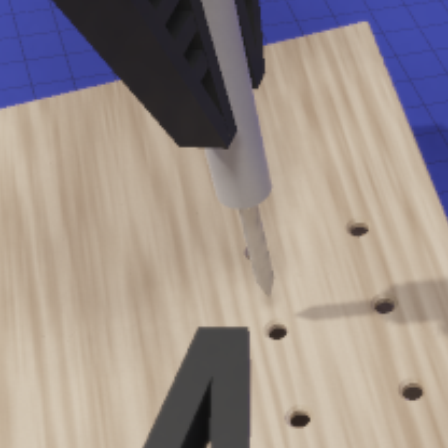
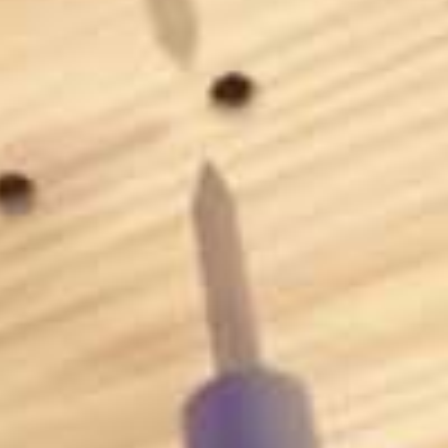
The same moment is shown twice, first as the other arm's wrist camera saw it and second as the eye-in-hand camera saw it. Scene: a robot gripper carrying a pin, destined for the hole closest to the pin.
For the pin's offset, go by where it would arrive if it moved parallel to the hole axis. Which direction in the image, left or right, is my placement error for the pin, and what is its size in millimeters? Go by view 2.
Left, 3 mm
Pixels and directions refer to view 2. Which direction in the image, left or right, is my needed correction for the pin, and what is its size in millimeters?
Right, 3 mm
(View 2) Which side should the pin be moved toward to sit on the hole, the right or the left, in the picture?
right
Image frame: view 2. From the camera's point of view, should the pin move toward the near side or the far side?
Toward the near side.
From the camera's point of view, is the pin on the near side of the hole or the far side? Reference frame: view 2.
The far side.
